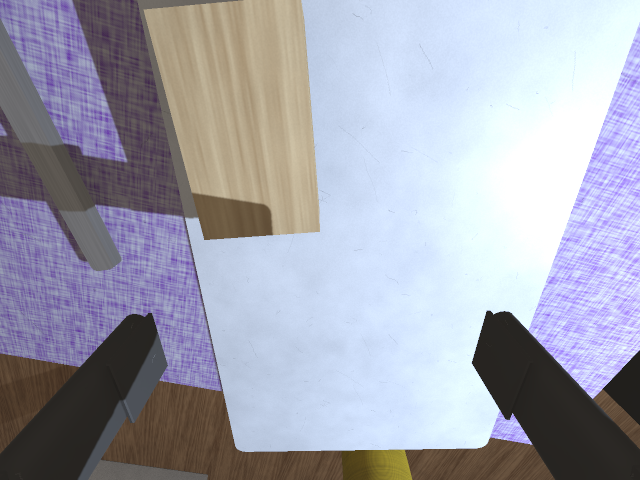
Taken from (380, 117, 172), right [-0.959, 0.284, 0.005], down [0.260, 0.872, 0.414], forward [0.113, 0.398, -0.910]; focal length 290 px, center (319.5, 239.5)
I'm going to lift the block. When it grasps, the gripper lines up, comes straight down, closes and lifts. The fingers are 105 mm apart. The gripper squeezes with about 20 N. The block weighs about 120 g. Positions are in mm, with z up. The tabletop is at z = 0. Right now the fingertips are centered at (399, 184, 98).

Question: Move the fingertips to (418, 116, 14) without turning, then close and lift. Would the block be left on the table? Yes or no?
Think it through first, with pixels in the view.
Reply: Open fingertips: (141, 129) and (348, 128)
Their height above the table: 14 mm
Way in: clear.
The fingers overlap it by 20 mm from their tips.
Width at the pads: 61 mm
Once gripped, the pads press on it head-on.
Weight: about 120 g
Center of mass: (252, 134), 2 mm horizontally from the middle of where it's gripped
The pads can hold that.
Answer: No

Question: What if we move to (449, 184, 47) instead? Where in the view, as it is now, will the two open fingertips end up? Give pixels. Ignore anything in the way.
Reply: (122, 288) and (328, 287)

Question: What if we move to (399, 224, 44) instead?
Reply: (245, 322) and (434, 321)

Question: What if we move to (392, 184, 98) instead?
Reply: (181, 335) and (501, 332)

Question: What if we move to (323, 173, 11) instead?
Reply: (349, 181) and (536, 179)

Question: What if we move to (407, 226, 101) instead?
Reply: (193, 430) and (466, 428)

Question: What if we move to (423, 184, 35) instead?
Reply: (178, 264) and (373, 263)

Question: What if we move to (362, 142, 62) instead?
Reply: (242, 164) and (522, 163)
